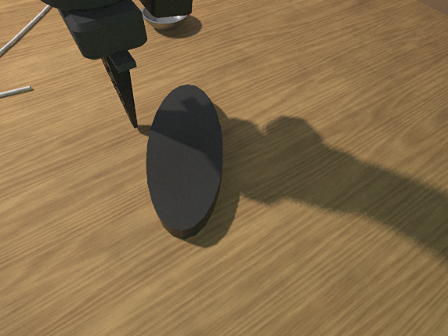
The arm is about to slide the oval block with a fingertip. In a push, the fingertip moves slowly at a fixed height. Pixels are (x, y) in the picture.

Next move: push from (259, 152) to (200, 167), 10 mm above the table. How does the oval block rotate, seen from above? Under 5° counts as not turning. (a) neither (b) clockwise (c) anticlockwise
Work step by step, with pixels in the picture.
In the picture, it goes mostly left.
The center of mass is at (186, 150).
The push's line passes below the center of mass.
Pushing left, below the center of mass, turns it clockwise.
Answer: b
